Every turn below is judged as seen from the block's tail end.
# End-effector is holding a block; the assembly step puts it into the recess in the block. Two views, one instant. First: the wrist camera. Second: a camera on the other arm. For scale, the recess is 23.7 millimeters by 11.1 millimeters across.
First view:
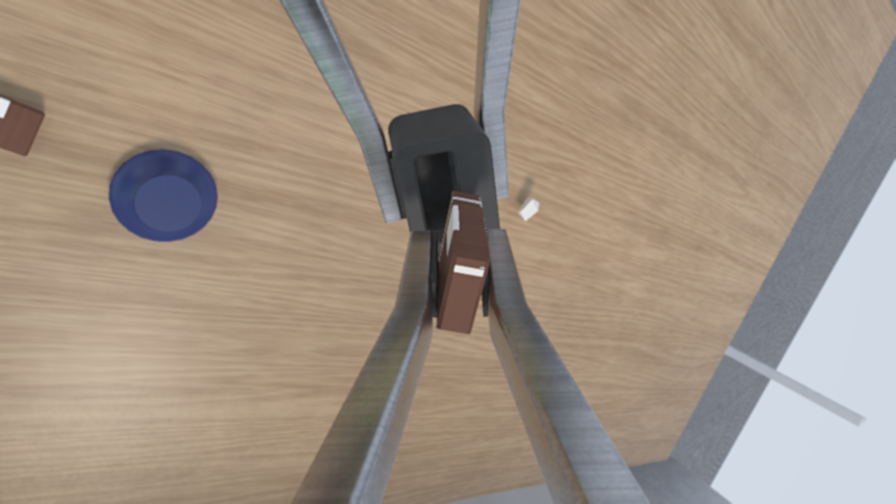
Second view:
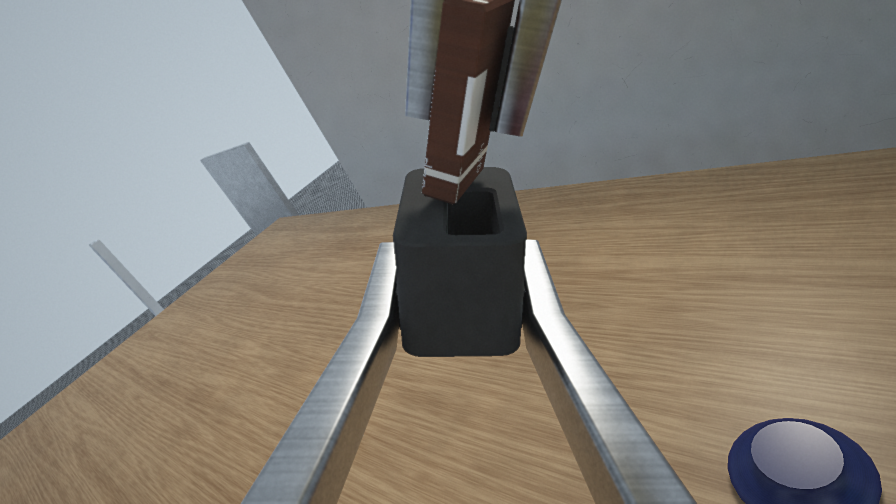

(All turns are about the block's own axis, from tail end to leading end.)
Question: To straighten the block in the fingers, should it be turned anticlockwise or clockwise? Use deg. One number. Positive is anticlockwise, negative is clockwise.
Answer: 13
